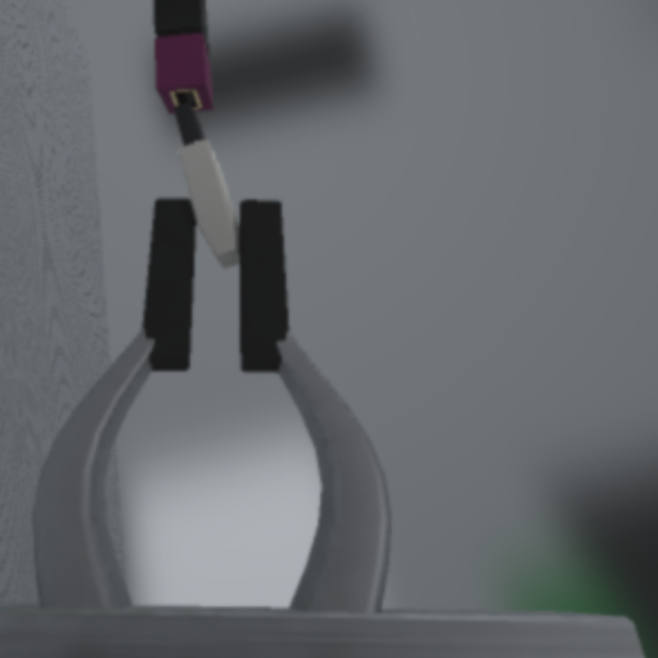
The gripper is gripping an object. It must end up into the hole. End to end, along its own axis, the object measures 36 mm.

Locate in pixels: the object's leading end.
(187, 115)
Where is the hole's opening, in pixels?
(186, 100)
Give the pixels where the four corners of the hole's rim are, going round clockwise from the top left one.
(172, 92), (193, 90), (198, 107), (180, 108)
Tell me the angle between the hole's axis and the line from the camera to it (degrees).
70°
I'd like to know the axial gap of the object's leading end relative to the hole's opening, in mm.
4.0 mm
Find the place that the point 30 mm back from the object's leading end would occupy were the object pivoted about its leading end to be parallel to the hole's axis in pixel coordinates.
(194, 243)
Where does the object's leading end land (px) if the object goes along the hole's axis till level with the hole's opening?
(186, 100)
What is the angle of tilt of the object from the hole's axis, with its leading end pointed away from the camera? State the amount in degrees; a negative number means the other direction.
13
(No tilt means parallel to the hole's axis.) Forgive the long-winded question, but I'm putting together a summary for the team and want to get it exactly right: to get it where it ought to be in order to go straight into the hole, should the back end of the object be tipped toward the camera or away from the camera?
Away
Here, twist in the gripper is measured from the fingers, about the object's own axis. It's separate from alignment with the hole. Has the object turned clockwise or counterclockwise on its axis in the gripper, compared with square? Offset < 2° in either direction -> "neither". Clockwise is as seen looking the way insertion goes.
counterclockwise
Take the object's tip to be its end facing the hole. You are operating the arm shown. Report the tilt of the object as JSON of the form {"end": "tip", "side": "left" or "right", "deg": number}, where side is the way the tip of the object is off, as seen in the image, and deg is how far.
{"end": "tip", "side": "left", "deg": 11}
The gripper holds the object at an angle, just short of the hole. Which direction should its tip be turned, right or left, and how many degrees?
Right, 11 degrees
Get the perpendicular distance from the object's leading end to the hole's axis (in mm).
0.0 mm
